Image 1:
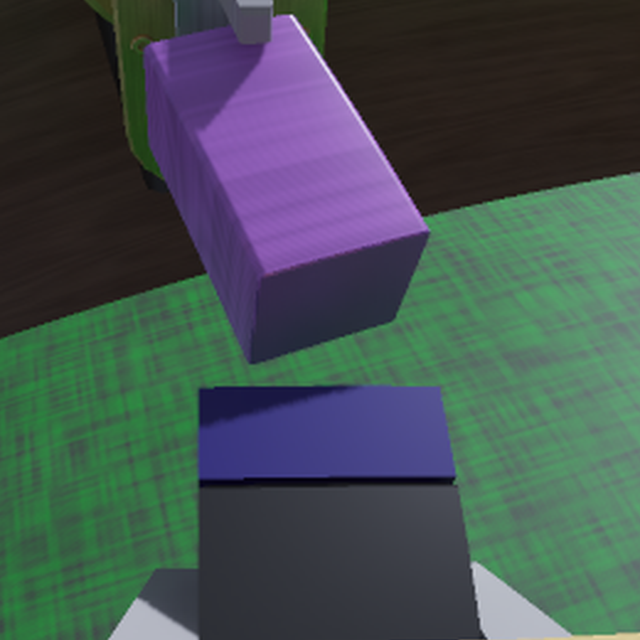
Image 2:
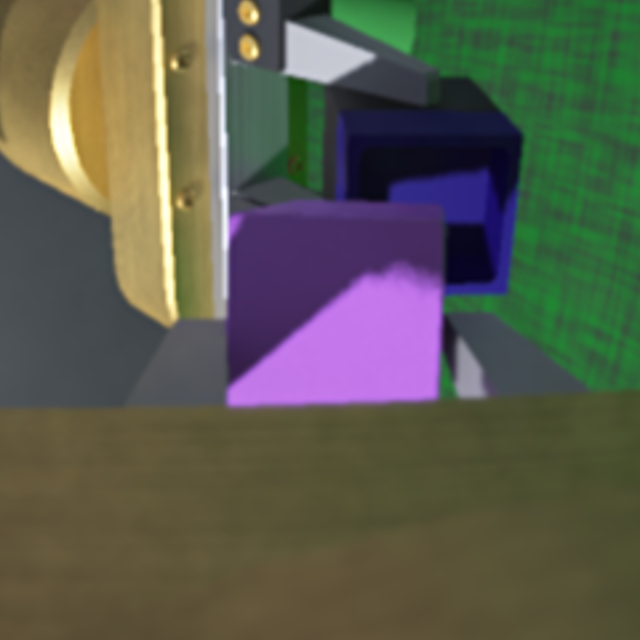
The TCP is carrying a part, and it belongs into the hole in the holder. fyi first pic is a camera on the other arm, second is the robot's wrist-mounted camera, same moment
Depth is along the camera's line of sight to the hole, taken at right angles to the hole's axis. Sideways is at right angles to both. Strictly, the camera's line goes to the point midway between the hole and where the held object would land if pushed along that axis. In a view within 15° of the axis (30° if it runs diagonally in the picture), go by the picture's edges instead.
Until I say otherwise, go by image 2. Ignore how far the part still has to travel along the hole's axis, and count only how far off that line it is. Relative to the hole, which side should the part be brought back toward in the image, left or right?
Right

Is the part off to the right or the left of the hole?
It's off to the left.

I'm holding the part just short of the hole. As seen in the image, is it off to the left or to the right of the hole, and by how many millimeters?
To the left, 14.9 mm

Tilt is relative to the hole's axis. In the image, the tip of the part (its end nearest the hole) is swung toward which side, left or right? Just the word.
right

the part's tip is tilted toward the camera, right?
no

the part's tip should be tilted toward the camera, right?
yes

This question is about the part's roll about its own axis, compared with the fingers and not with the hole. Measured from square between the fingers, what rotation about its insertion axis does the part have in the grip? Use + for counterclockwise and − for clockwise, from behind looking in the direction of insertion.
-2°

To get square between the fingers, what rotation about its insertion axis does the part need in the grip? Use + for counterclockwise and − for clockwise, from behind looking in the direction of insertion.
2°
